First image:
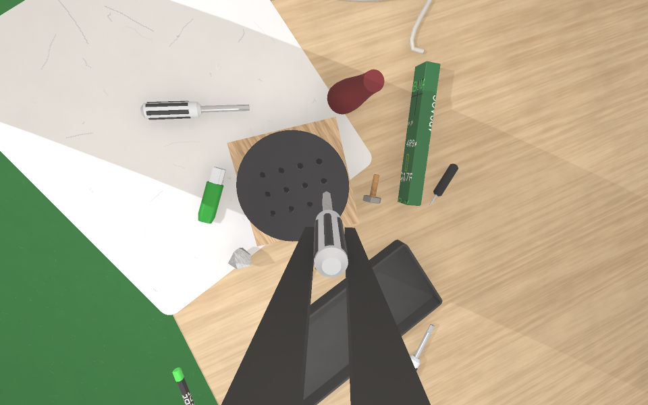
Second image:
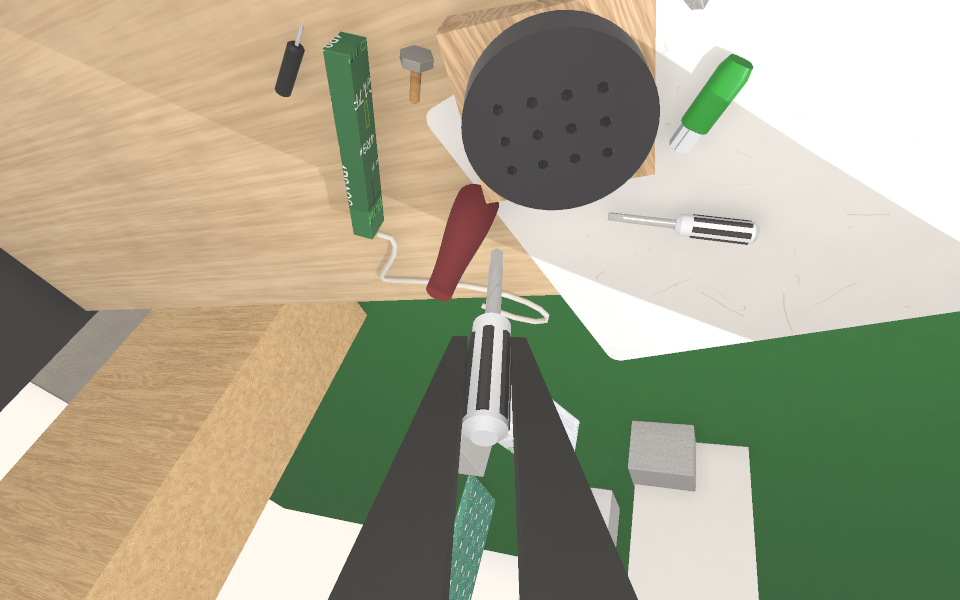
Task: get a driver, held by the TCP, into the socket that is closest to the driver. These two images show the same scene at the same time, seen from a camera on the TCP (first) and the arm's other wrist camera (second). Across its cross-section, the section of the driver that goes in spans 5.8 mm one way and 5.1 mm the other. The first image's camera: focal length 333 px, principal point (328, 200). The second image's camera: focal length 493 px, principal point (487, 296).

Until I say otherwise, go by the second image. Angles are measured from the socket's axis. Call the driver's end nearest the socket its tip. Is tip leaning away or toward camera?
away

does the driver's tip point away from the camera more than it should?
yes

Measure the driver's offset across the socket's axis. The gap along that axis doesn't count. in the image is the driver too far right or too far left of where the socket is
too far left

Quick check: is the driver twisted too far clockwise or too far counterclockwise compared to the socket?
clockwise

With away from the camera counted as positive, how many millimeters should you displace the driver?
-3.3 mm

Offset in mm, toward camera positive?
-3.3 mm

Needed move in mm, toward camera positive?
3.3 mm
